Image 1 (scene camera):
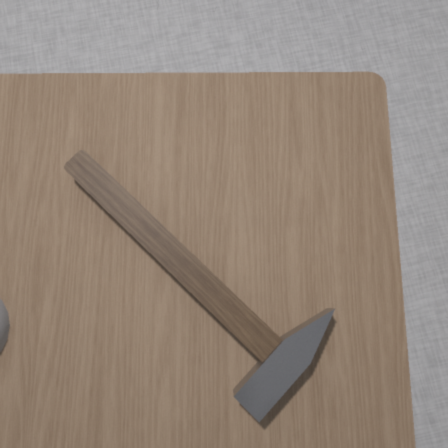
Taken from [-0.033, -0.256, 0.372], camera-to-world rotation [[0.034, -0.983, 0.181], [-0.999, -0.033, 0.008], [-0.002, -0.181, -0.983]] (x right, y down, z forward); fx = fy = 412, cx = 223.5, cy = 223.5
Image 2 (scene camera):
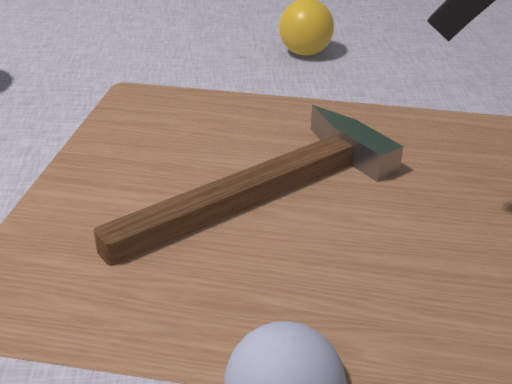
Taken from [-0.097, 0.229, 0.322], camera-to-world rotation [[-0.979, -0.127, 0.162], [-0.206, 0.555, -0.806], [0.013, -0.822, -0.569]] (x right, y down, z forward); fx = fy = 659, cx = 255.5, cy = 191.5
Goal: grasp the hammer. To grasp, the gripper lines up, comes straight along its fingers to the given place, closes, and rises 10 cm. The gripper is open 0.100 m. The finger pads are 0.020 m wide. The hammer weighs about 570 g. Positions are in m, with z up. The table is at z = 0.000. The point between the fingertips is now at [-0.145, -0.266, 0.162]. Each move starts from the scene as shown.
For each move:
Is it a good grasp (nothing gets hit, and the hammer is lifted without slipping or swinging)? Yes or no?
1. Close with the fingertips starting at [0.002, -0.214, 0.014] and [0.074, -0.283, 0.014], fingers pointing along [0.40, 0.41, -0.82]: No
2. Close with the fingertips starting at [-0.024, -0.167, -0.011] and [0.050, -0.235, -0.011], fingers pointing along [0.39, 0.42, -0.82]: No
